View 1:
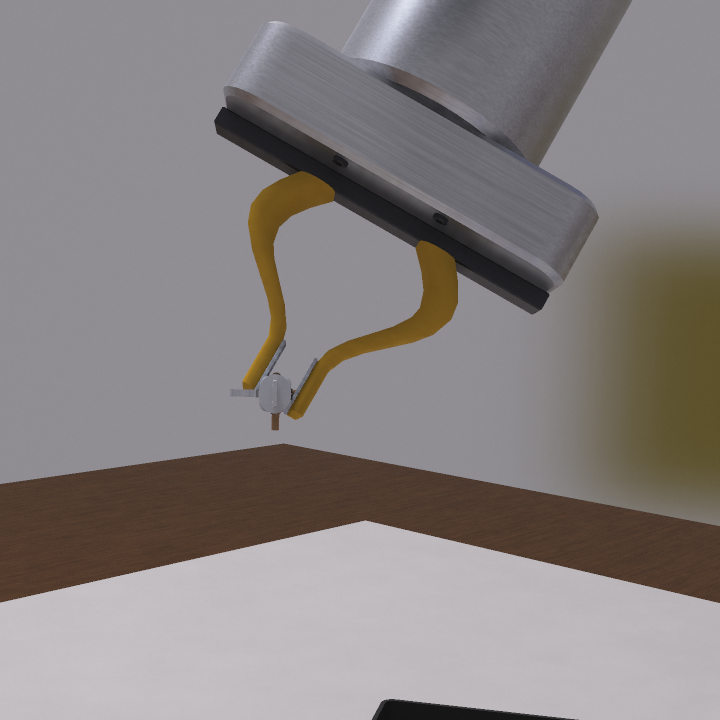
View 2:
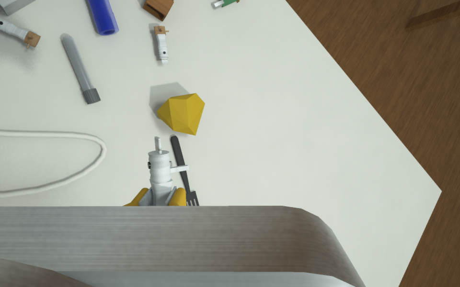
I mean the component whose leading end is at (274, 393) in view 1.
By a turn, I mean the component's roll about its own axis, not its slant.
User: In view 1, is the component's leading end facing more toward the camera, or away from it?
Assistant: Toward

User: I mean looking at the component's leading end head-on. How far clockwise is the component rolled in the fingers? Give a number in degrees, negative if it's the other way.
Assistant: -28
